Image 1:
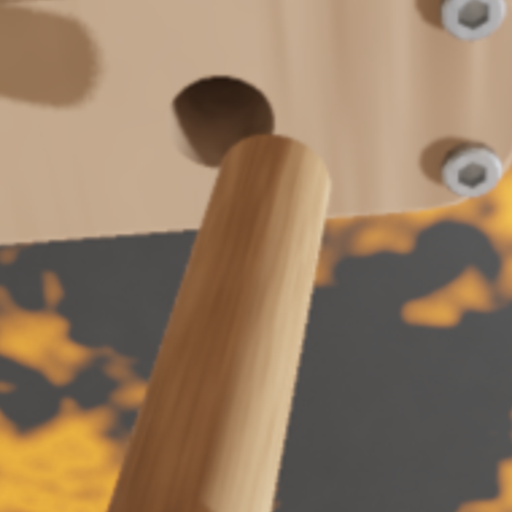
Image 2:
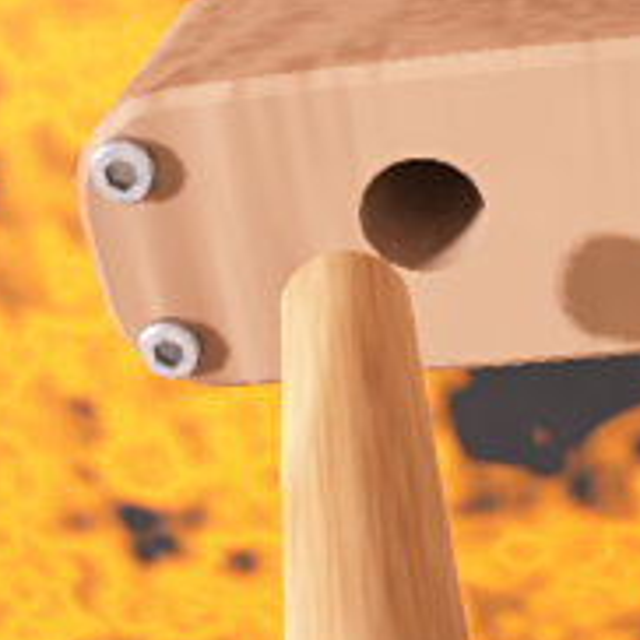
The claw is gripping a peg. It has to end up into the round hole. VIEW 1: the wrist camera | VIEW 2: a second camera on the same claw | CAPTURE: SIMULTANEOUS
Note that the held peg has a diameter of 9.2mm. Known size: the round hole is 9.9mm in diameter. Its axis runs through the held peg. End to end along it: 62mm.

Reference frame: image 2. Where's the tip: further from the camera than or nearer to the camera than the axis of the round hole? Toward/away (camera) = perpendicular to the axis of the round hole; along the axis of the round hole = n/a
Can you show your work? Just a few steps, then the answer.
Image 2: tip at x=346, y=308, round hole at x=422, y=215
Image 1: tip at x=274, y=182, round hole at x=220, y=123
Let g be the gap along the axis, d the offset away from image 2's camera, and s the offset to the right in image 2
s ≈ -4.1 mm
In image 2 it looks 7.3 mm out along the axis: 0.45 g + 0.89 d + 0.04 s = 7.3
In image 1 it looks 4.6 mm out along the axis: 0.51 g - 0.84 d - 0.16 s = 4.6
Solving: g = 11.8 mm, d = 2.4 mm
Final answer: further
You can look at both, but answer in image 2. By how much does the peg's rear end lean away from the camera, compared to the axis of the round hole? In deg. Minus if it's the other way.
-2
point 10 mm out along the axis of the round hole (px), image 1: x=218, y=184
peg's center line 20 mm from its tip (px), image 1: x=232, y=343
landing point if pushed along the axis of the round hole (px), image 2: x=364, y=232
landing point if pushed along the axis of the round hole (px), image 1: x=271, y=109
